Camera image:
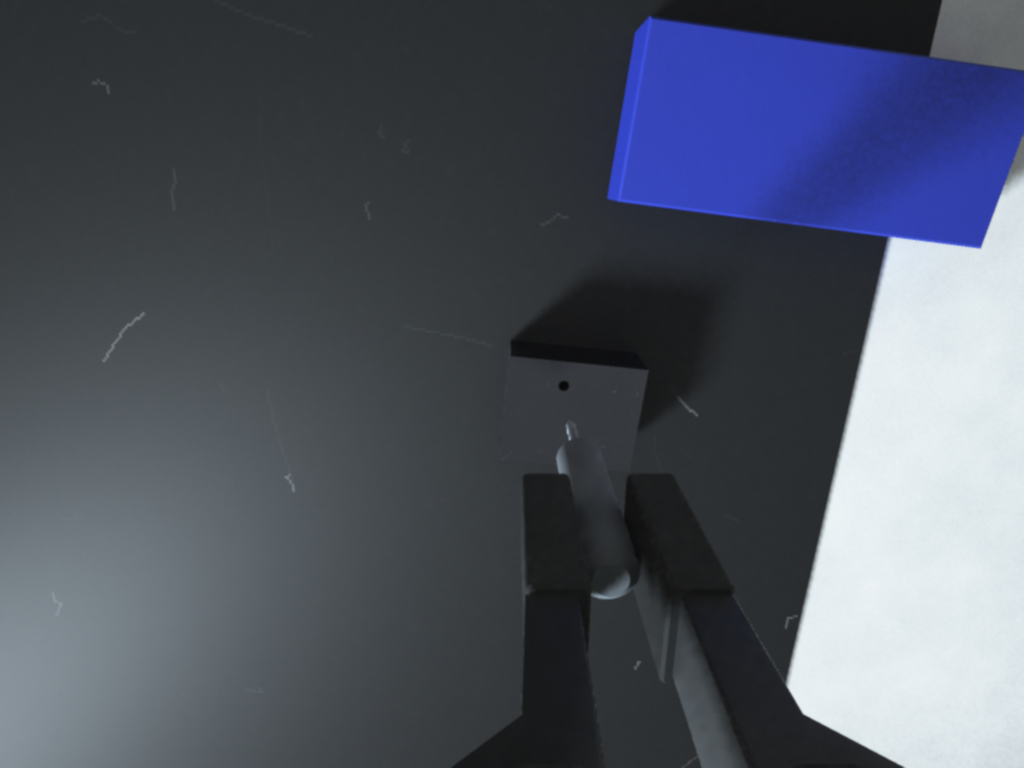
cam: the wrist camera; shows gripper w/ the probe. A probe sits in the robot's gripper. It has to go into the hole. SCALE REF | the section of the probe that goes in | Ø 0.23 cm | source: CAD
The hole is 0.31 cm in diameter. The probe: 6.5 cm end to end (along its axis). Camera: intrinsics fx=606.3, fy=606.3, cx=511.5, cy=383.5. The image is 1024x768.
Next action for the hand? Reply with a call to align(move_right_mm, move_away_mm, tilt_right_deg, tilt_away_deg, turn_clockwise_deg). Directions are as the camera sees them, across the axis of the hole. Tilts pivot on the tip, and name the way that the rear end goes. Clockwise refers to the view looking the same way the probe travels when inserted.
align(0.8, -3.0, 0, 0, 0)
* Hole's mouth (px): (563, 385)
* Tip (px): (569, 420)
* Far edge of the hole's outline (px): (565, 390)
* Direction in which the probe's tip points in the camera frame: [-0.01, -0.32, 0.95]
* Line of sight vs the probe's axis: 23°
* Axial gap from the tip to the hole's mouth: 17.8 mm
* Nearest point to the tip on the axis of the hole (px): (569, 409)
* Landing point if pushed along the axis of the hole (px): (563, 396)
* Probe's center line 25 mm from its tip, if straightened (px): (580, 465)
